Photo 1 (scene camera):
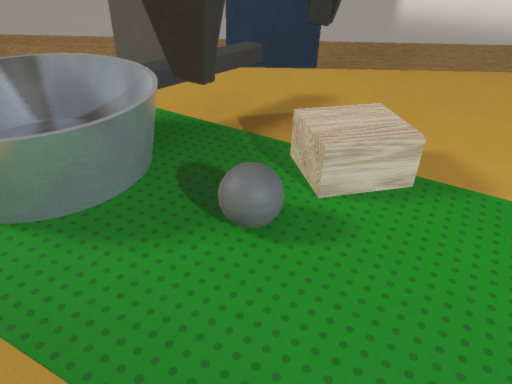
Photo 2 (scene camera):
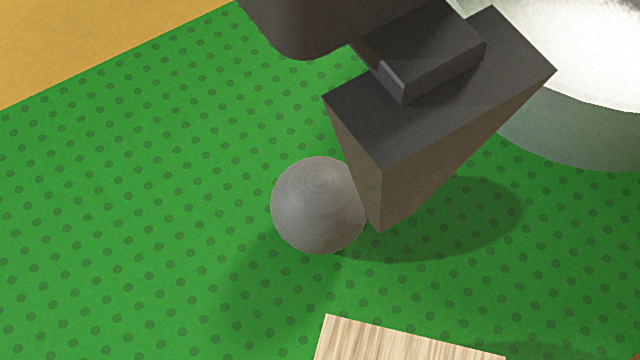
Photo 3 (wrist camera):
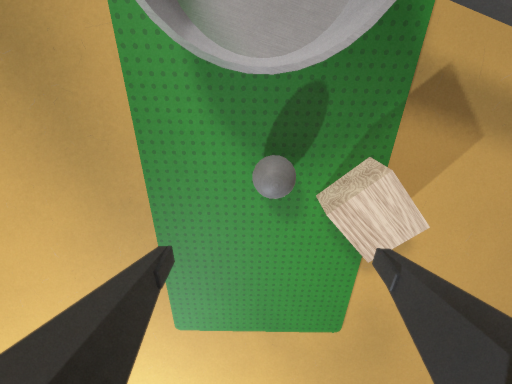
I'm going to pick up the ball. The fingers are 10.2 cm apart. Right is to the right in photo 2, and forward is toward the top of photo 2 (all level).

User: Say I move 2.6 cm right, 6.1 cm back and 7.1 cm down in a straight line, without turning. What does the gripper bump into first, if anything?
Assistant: The wooden block
